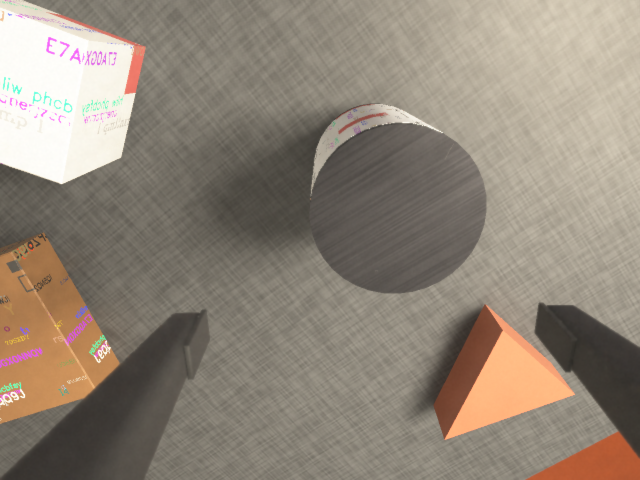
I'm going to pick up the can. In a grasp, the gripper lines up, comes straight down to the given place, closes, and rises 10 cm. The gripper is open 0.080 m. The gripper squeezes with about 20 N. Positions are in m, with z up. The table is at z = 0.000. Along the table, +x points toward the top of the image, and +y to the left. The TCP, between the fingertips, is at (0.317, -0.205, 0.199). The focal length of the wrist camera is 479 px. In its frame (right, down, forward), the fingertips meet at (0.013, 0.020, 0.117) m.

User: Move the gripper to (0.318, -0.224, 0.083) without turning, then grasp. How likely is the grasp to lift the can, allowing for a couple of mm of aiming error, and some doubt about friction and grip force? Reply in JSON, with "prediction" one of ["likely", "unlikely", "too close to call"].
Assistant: {"prediction": "likely"}

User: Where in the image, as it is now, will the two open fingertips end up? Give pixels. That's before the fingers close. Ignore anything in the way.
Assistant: (304, 199) and (474, 195)

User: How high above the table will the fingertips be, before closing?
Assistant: 0.083 m

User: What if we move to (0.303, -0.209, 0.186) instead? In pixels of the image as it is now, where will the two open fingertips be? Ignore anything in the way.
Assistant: (234, 345) and (519, 339)

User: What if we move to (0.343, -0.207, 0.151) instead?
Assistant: (242, 179) and (492, 173)
